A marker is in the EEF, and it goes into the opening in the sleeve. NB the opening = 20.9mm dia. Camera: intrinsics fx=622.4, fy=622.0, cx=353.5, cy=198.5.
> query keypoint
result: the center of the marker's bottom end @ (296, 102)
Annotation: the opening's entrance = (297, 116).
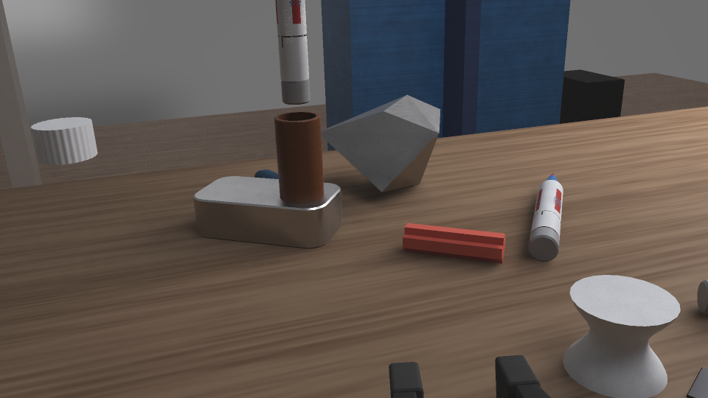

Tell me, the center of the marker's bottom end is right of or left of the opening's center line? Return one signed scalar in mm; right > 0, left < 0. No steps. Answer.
0.1
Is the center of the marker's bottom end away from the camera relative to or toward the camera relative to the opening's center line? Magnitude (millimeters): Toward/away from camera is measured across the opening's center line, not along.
Can't tell exactly from this view: somewhere between 6.0 mm toward and 4.0 mm away. A closer look or another angle would help.
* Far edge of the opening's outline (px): (296, 112)
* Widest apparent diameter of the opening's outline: 38 px
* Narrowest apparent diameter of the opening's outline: 9 px
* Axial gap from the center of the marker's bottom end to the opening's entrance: 7.8 mm
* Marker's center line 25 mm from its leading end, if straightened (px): (293, 55)
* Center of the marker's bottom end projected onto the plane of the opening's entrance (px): (297, 116)
